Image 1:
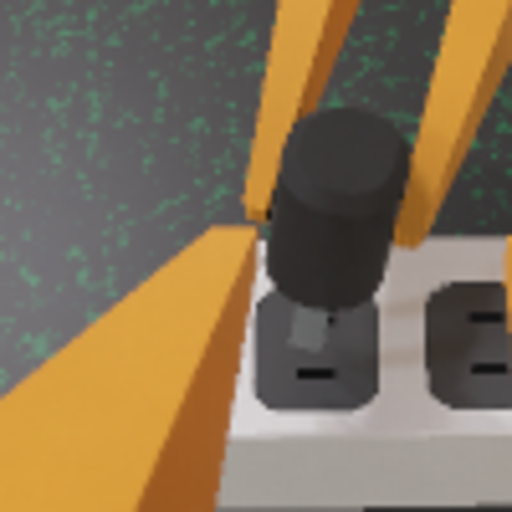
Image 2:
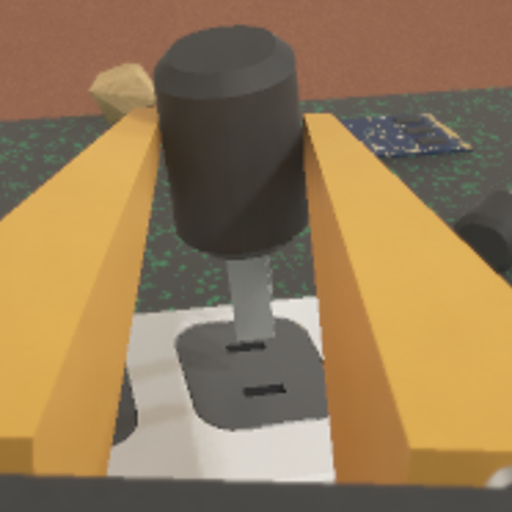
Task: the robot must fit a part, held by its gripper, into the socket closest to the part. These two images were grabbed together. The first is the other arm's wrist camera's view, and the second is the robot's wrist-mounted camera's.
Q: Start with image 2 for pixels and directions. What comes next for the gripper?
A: Tilt the part's upper end 9° right and 3° to the far side, pivoting on its leading end. Twist it 14° counterclockwise, as seen from its upper end. Shift the part 1.1 mm to the near side. Then guide it straight in.

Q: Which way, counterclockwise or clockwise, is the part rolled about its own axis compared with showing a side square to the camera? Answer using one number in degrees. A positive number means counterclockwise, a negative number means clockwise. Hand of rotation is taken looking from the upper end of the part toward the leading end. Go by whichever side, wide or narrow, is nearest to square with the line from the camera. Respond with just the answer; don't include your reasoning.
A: -4
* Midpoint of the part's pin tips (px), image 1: (314, 322)
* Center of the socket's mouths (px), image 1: (316, 346)
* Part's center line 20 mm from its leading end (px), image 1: (326, 257)
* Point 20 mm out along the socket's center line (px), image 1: (311, 285)
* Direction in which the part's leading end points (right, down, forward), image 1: [-0.16, 0.68, 0.72]
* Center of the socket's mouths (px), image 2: (254, 368)
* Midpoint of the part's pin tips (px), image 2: (255, 315)
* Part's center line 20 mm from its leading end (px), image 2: (242, 214)
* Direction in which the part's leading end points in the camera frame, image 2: [0.11, 0.93, 0.36]
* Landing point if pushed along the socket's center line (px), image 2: (253, 364)
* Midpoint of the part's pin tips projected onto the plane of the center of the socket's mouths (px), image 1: (316, 351)

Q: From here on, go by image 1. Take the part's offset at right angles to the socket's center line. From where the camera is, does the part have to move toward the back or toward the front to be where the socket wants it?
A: back

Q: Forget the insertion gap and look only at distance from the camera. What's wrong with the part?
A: Too close to the camera.
